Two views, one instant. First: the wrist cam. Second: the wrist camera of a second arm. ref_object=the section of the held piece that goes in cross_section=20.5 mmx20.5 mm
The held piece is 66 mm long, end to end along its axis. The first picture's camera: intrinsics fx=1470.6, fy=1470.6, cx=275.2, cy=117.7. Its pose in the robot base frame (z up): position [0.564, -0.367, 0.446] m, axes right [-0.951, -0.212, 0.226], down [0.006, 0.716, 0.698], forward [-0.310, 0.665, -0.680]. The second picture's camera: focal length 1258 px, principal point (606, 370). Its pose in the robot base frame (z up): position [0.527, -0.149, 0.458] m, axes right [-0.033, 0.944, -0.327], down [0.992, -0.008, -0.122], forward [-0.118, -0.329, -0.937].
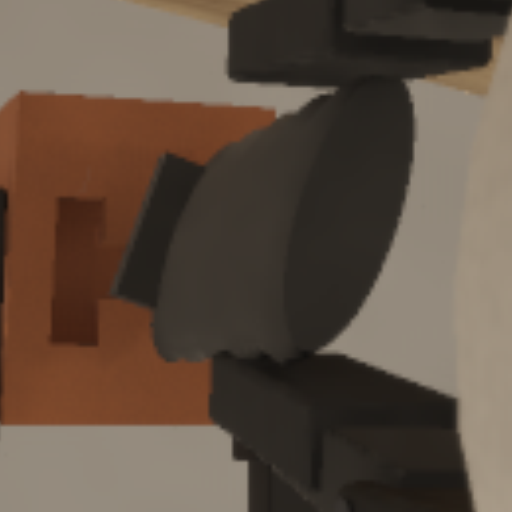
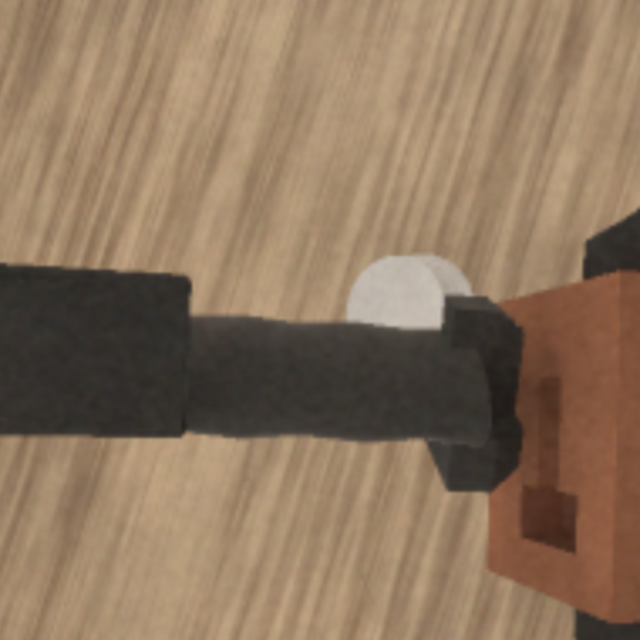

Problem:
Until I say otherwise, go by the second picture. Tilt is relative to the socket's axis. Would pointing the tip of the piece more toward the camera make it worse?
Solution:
Yes
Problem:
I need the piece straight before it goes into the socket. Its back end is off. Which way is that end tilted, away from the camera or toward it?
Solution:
Away from the camera.
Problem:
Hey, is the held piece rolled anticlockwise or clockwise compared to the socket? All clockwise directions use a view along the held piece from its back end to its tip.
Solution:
Clockwise
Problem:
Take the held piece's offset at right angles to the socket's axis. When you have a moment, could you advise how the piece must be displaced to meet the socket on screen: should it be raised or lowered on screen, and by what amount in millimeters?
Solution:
Lowered, 9.2 mm
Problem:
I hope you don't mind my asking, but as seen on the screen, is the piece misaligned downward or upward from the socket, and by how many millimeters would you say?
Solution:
Upward, 9.2 mm
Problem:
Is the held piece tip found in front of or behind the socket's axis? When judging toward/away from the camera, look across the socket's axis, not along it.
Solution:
Behind
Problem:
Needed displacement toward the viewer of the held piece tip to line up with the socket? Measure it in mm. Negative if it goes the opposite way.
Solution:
3.2
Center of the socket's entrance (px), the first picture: (126, 273)
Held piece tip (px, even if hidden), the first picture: (195, 252)
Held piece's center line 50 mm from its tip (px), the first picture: (302, 222)
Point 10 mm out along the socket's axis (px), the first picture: (139, 274)
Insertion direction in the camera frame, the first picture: [-0.27, 0.08, 0.96]
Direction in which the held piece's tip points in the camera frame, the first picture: [-0.29, 0.15, 0.95]
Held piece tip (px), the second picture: (513, 385)
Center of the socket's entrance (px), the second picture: (548, 460)
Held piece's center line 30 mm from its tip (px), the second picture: (264, 374)
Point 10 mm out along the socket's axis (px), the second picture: (470, 459)
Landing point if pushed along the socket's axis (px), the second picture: (541, 386)
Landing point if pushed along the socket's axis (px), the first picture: (189, 252)
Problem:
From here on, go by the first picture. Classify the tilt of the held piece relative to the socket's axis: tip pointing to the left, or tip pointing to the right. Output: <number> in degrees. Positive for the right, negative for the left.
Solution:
-1
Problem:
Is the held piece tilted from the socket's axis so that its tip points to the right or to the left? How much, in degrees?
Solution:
Left, 1°
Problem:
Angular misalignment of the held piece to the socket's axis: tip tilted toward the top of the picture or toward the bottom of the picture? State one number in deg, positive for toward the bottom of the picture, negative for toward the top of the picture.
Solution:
4
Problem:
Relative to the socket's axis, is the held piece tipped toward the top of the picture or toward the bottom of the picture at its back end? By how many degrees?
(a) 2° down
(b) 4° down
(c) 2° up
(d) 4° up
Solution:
d
